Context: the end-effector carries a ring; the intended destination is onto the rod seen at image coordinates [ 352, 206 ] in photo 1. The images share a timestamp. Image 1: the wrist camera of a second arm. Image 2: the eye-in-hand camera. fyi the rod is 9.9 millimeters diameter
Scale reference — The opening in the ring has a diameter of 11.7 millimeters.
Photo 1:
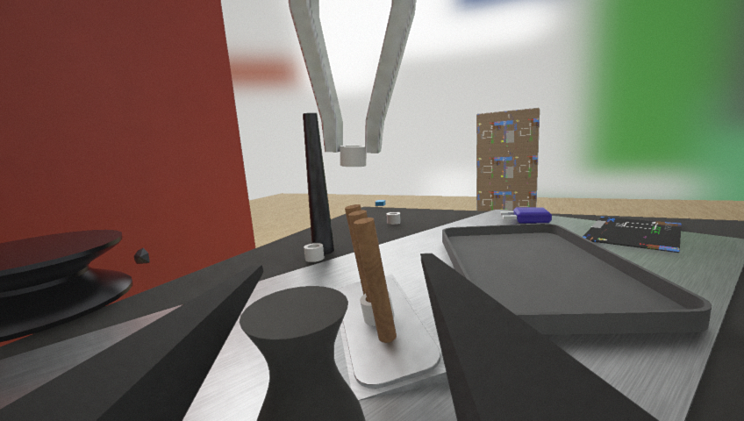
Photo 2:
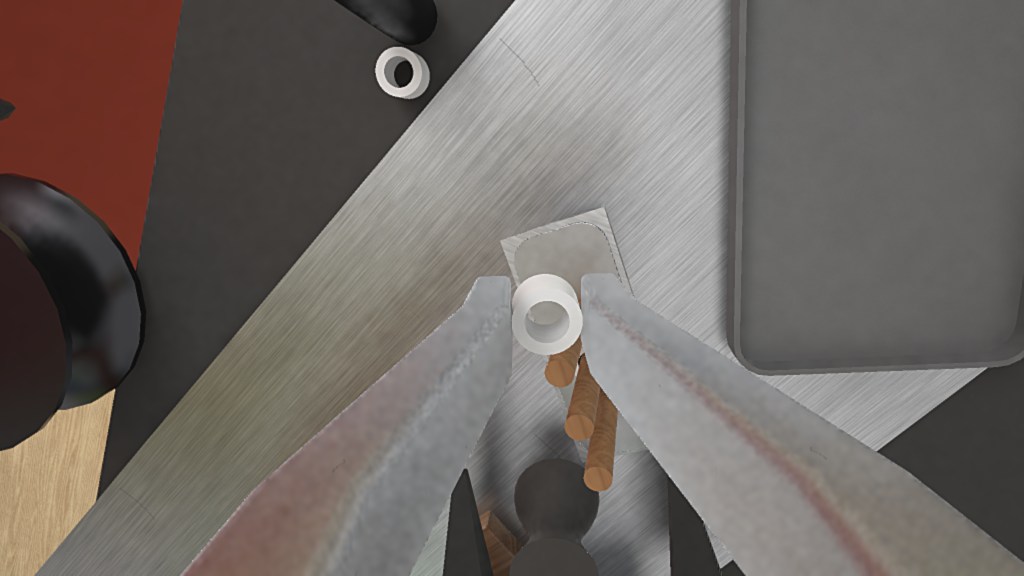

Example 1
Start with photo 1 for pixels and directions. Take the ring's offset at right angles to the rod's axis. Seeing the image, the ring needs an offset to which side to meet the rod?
The left
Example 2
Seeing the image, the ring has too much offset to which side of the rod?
The right
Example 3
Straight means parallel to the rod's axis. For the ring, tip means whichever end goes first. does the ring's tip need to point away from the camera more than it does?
no
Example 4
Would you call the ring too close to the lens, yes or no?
No
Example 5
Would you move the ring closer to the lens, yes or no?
Yes
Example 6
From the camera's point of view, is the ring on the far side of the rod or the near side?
The far side
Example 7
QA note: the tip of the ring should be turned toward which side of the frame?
Right
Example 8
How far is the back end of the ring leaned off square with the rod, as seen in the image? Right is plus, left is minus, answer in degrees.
11.4°
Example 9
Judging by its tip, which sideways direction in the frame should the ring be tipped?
Right
